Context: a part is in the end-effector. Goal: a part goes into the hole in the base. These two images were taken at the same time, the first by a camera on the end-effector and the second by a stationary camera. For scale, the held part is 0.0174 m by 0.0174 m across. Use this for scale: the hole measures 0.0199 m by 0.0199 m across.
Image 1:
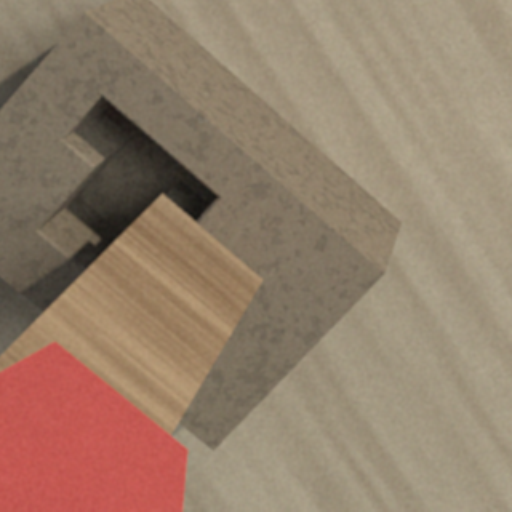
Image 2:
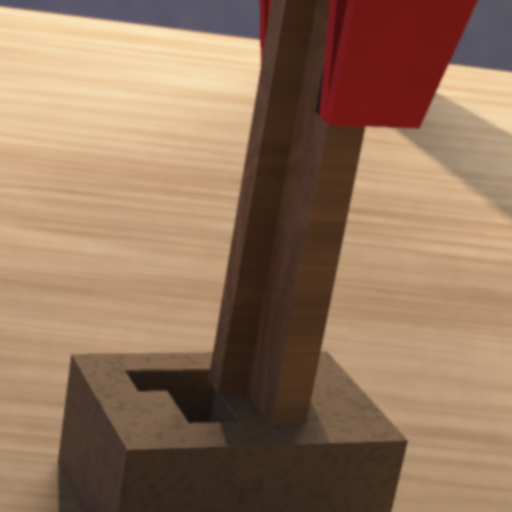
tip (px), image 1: (171, 282)
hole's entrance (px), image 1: (112, 200)
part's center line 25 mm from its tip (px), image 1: (111, 357)
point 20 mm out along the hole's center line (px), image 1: (57, 249)
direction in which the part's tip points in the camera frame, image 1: [0.00, -0.23, 0.97]
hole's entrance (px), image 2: (195, 395)
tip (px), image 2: (270, 401)
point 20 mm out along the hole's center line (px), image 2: (212, 291)
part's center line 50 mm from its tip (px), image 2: (321, 130)
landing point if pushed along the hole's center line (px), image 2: (270, 402)
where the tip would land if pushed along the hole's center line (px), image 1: (171, 281)

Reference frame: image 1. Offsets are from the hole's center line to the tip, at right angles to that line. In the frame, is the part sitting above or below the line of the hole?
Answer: Below

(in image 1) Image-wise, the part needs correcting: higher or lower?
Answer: Higher

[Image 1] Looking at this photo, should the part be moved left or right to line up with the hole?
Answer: It should be moved left.

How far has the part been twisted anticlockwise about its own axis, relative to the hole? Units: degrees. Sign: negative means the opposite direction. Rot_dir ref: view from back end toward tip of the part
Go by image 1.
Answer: 0
